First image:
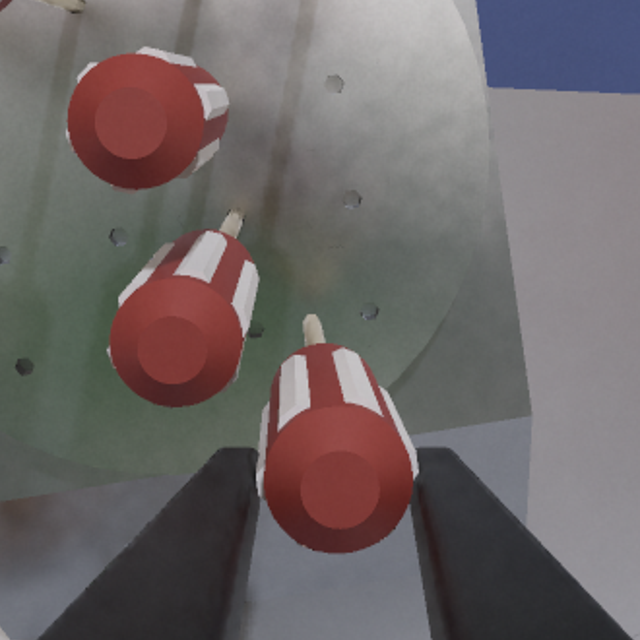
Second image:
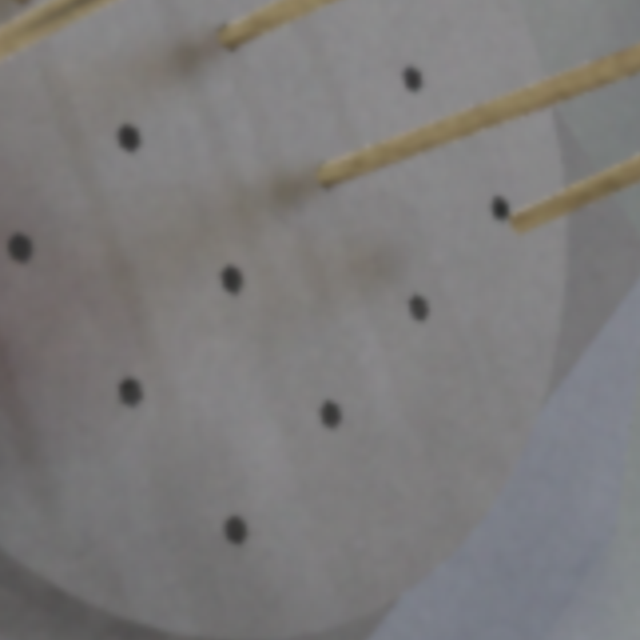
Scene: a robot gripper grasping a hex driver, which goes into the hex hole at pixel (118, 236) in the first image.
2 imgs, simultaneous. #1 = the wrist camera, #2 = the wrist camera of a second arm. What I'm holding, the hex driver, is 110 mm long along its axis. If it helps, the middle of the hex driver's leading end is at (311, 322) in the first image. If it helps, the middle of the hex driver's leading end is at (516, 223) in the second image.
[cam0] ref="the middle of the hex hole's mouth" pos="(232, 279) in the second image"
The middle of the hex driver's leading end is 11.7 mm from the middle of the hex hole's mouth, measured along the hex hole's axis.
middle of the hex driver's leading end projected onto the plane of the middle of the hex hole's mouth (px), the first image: (310, 309)
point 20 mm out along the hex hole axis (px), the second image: (341, 243)
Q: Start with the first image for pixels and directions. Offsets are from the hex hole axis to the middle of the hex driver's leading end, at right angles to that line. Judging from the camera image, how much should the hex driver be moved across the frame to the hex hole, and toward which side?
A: 34.7 mm toward the left
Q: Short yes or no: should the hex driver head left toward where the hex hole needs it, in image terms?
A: Yes
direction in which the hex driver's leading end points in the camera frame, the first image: [-0.04, -0.06, 1.00]
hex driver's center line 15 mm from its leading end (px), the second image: (601, 185)
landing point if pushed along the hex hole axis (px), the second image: (452, 243)
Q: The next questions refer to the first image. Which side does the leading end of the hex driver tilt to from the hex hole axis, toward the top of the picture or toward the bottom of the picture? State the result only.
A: down
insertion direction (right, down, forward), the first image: [-0.03, -0.14, 0.99]
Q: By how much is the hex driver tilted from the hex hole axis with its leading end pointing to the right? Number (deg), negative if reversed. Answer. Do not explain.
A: -0.6
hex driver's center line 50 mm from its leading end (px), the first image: (319, 368)
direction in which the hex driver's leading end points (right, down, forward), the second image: [-0.57, 0.20, 0.80]
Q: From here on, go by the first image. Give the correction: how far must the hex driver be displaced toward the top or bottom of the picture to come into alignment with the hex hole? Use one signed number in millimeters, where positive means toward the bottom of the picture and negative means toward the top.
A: -13.5 mm
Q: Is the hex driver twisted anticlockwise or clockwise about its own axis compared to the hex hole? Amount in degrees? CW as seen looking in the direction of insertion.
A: Can't tell exactly from this view: somewhere between 18.0° clockwise and 9.0° anticlockwise. A closer look or another angle would help.
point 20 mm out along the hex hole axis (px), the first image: (100, 252)
